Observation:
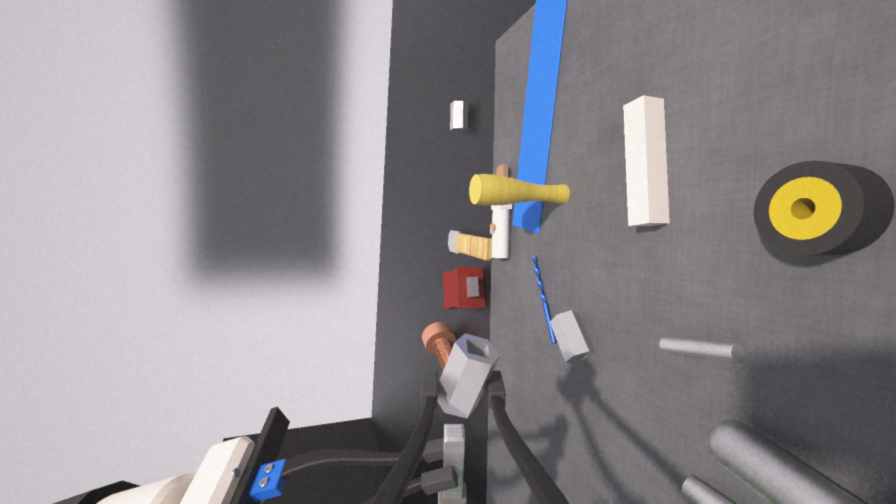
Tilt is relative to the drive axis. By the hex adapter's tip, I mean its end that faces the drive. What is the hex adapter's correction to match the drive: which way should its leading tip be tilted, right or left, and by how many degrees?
Right, 17.5 degrees
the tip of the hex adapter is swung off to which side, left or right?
left
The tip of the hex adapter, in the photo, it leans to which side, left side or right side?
left
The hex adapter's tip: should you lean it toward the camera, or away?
away
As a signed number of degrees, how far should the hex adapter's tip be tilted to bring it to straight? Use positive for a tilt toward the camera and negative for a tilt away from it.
-6.6°
